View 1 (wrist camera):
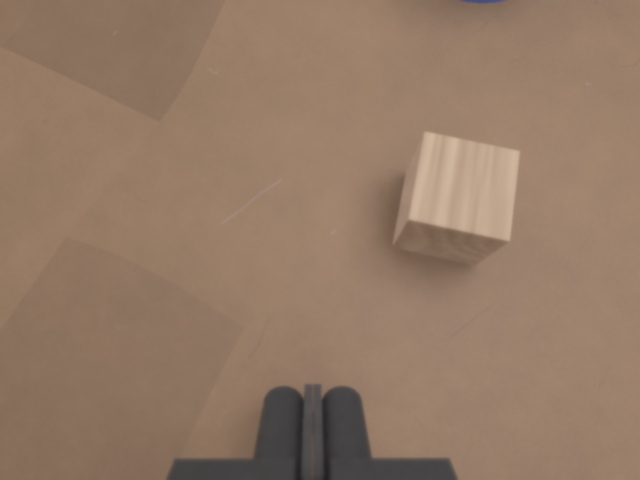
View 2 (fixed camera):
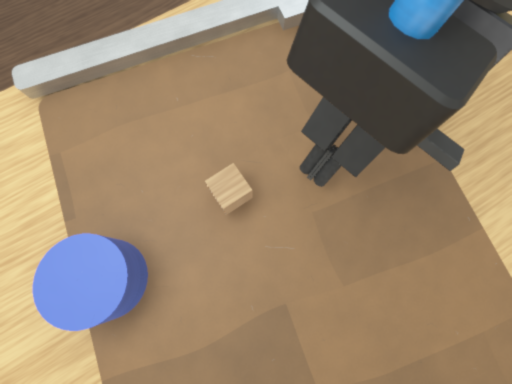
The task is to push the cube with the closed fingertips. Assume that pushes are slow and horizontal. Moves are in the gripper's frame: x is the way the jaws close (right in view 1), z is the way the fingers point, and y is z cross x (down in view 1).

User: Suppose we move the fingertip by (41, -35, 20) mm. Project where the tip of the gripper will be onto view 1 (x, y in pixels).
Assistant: (477, 233)

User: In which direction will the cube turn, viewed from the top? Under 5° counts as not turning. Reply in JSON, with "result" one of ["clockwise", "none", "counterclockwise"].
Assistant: {"result": "counterclockwise"}
